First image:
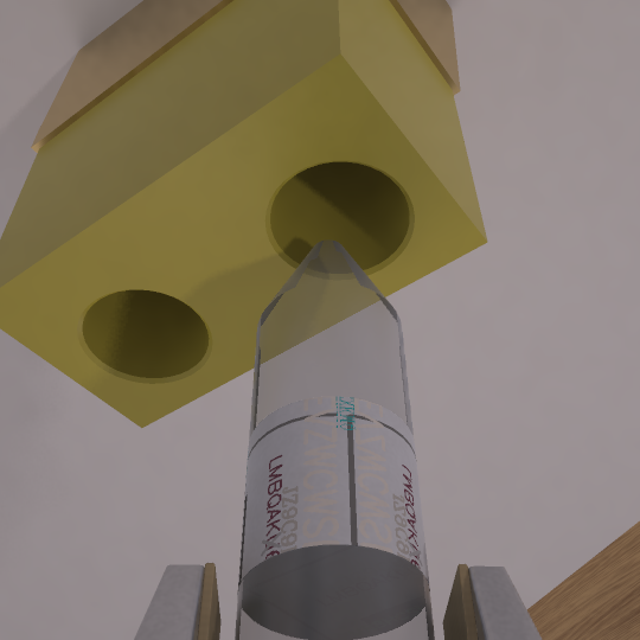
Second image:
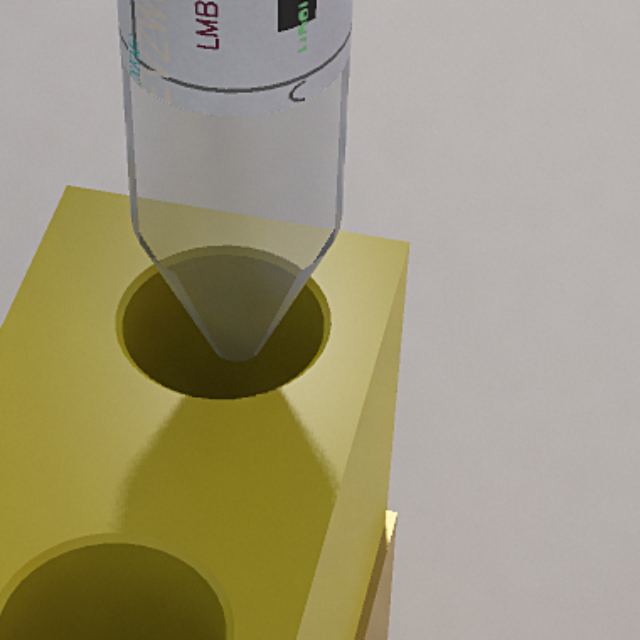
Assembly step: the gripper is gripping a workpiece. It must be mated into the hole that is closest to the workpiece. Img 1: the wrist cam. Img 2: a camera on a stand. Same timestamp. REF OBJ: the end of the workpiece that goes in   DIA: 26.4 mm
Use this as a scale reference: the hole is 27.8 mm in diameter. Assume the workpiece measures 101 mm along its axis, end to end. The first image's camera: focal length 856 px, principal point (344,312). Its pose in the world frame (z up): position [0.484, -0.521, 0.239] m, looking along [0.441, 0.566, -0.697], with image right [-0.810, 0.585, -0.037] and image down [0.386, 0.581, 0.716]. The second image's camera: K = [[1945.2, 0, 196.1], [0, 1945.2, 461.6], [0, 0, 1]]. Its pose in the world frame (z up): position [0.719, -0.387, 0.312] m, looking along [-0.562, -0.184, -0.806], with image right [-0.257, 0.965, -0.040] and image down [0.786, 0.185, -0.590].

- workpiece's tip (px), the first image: (328,252)
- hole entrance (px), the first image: (340,223)
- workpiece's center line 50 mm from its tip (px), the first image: (331,452)
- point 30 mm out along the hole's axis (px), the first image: (343,329)
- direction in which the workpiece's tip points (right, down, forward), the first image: [-0.02, -0.69, 0.73]
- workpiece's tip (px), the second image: (237,343)
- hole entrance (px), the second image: (223,319)
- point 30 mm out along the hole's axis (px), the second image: (220,151)
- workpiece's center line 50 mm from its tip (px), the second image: (235,40)
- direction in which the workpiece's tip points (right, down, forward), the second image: [0.02, 0.65, 0.76]
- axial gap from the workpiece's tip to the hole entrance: 1.7 mm
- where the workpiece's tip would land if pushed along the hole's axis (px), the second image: (237,352)
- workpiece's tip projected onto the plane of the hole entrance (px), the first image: (328,247)
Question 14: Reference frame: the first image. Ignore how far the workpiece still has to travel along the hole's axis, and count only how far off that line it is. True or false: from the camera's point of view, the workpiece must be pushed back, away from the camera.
False
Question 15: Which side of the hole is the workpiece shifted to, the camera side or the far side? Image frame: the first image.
The far side, 5.9 mm.
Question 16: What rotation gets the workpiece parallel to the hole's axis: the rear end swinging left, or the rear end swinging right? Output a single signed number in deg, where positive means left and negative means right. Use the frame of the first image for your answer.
0
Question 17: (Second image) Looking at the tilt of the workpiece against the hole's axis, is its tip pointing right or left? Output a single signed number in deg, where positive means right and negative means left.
0
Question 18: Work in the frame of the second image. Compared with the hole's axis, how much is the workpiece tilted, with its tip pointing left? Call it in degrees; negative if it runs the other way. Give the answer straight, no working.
0
